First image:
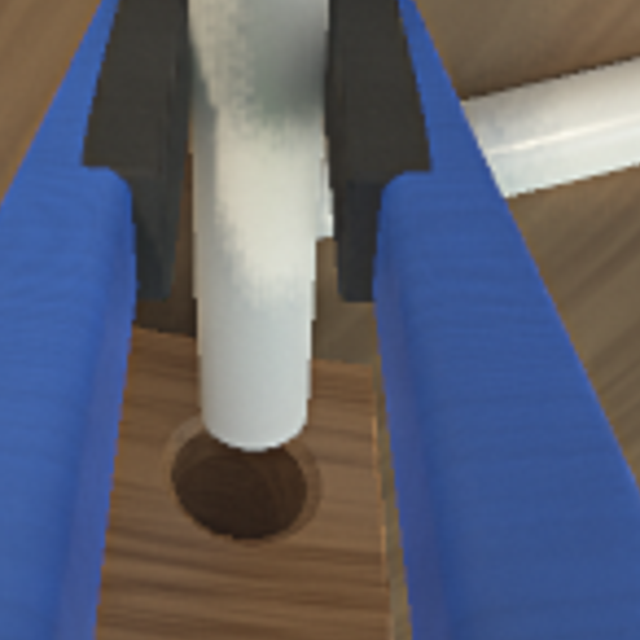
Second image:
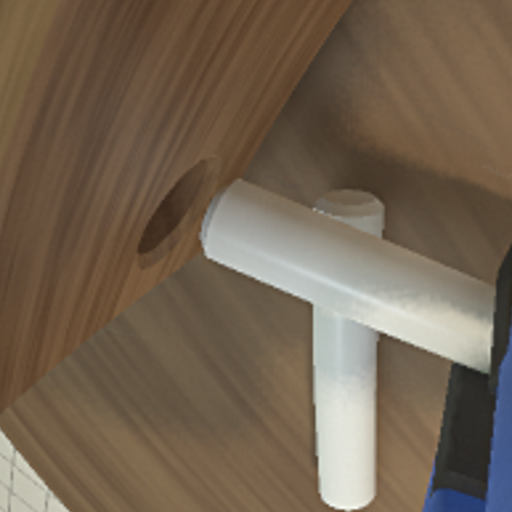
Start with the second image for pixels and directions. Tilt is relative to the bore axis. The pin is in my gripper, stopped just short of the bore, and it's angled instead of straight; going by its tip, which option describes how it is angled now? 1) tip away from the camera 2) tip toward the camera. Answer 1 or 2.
1
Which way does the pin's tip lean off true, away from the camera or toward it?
Away
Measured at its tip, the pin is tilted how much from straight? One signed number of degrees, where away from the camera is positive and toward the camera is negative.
+3°
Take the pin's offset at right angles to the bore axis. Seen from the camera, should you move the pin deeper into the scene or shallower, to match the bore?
Shallower
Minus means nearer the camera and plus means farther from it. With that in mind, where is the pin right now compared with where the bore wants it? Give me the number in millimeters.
+6 mm
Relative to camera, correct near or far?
Near
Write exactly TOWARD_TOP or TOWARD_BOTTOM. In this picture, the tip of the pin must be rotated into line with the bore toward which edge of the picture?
TOWARD_TOP
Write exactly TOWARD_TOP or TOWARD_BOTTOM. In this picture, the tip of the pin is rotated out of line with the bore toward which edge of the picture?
TOWARD_BOTTOM
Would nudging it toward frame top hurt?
Yes
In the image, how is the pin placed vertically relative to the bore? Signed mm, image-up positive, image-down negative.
+3 mm
